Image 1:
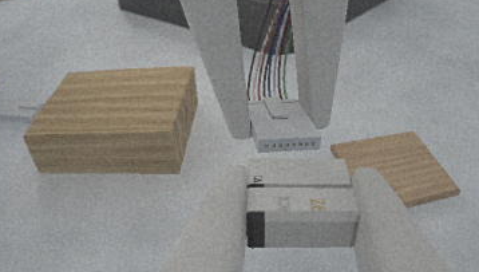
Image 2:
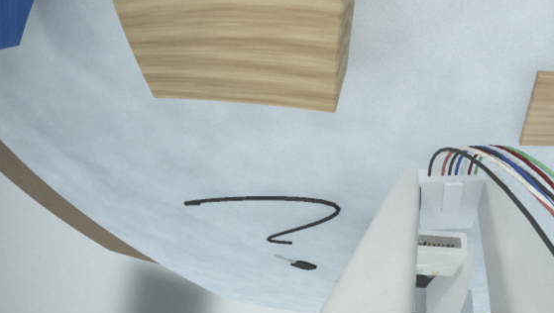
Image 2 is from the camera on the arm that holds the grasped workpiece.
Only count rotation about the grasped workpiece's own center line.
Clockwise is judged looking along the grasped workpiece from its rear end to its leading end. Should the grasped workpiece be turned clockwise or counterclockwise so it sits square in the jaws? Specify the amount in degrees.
5° clockwise
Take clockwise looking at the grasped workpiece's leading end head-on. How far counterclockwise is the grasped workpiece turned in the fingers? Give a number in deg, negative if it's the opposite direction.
-5
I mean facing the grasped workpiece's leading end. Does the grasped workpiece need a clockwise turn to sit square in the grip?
no
